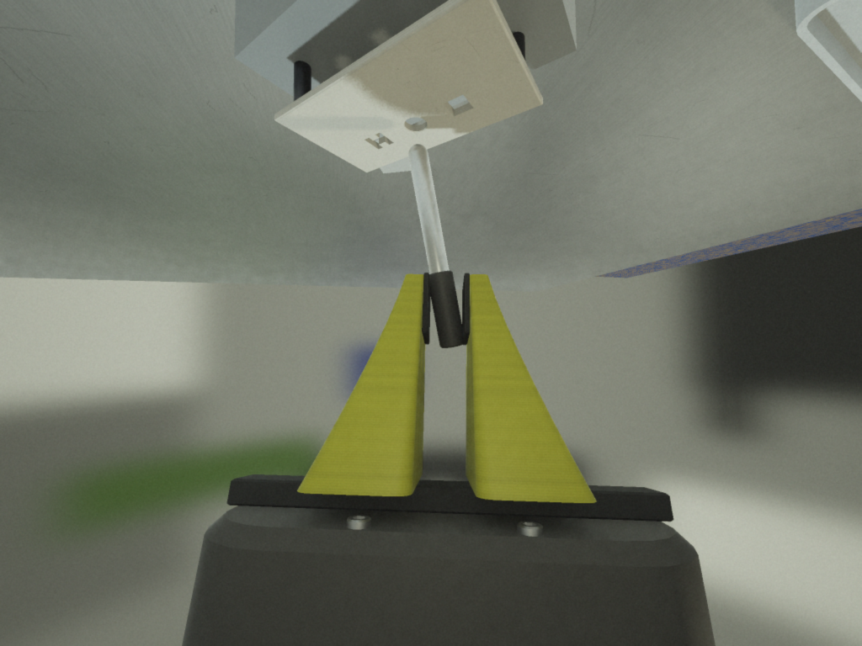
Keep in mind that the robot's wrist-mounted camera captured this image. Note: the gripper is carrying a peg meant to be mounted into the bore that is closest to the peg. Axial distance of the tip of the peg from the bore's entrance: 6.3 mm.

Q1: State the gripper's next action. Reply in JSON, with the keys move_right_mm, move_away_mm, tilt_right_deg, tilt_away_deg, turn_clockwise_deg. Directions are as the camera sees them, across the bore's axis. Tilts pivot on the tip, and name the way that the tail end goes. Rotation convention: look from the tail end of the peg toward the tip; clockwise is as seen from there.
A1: {"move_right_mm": -0.2, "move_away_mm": 0.2, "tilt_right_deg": -10, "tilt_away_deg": -6, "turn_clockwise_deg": 0}
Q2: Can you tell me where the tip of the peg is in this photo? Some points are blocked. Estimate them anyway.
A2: [416, 145]
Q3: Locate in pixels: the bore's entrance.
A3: [415, 125]
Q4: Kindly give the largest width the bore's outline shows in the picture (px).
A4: 23 px
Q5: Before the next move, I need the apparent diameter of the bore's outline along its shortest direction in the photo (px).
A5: 14 px
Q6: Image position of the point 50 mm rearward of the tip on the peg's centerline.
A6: [446, 308]
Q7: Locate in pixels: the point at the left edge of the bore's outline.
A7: [404, 124]
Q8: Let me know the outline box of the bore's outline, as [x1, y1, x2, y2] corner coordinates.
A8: [404, 117, 426, 131]
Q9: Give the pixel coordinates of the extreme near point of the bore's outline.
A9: [415, 117]
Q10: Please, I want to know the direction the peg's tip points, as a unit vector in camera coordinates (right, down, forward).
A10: [-0.18, -0.98, -0.06]
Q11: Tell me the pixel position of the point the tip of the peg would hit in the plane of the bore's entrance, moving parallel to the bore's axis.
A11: [416, 124]
